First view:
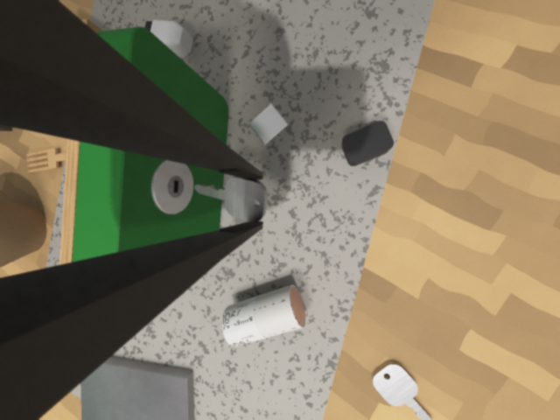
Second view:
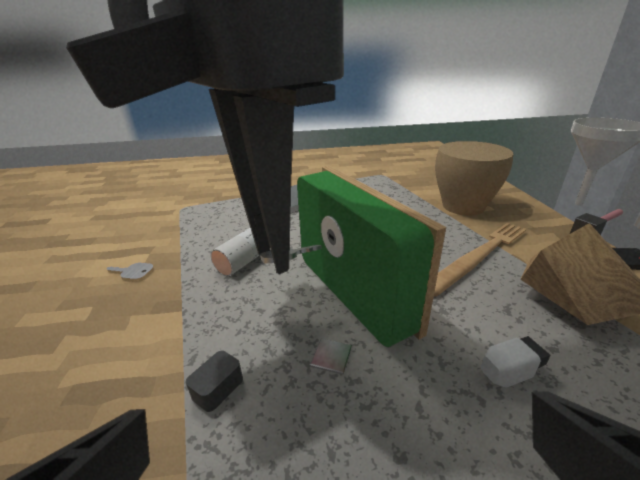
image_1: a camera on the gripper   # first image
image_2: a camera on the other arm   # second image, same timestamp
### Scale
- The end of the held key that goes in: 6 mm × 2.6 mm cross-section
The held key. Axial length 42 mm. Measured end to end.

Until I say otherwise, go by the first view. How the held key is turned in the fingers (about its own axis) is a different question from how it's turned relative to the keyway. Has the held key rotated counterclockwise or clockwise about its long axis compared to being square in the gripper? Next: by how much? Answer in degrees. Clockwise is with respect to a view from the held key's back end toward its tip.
Unclear from this view: somewhere between 16.0° counterclockwise and 46.0° counterclockwise. I'd look again from closer, or from another side.
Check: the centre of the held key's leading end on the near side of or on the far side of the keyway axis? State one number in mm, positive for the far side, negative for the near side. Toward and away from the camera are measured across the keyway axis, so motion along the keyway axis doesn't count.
4.4
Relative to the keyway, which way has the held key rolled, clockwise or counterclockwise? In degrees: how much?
Unclear from this view: probably between 15.0° counterclockwise and 45.0° counterclockwise. A closer look or another angle would help.
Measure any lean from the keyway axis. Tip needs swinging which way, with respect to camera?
Toward the camera.
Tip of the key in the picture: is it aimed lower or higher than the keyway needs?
higher
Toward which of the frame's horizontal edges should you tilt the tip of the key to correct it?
Toward the bottom edge
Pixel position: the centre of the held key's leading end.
[196, 186]
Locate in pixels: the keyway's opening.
[176, 186]
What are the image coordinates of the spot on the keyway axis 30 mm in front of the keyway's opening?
[226, 191]
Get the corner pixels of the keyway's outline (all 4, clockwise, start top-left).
[174, 180], [178, 180], [177, 193], [173, 192]
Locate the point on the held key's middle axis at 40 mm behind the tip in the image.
[262, 204]
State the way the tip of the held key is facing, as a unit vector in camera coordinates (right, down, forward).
[-0.94, -0.24, 0.25]
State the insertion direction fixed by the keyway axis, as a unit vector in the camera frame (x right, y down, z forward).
[-0.97, -0.09, 0.23]
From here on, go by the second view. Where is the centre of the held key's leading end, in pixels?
[321, 246]
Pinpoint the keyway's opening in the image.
[331, 237]
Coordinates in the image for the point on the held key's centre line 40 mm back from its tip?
[264, 258]
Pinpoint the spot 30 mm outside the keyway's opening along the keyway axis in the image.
[292, 249]
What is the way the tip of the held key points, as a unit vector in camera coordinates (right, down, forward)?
[0.94, -0.18, 0.30]
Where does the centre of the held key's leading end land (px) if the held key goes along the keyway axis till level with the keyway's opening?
[332, 243]
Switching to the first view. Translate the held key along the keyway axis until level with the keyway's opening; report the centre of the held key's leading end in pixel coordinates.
[181, 185]
